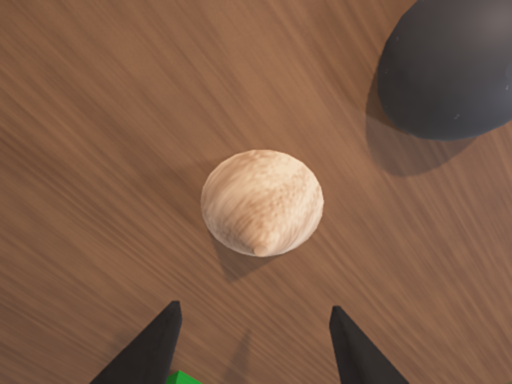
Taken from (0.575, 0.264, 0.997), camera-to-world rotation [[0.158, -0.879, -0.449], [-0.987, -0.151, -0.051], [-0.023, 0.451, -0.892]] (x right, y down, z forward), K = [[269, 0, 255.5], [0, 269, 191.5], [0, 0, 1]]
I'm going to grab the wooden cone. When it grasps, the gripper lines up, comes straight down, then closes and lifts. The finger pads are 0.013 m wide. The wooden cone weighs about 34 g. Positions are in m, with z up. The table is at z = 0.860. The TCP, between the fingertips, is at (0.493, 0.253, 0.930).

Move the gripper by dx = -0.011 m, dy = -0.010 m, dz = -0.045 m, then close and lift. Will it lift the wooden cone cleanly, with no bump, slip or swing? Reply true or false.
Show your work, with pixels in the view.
Open fingertips: (221, 255) and (323, 258)
Their height above the table: 0.024 m
Way in: clear.
The fingers overlap it by 0.007 m from their tips.
They meet a corner or a slope.
That's too steep for friction to hold.
Answer: false
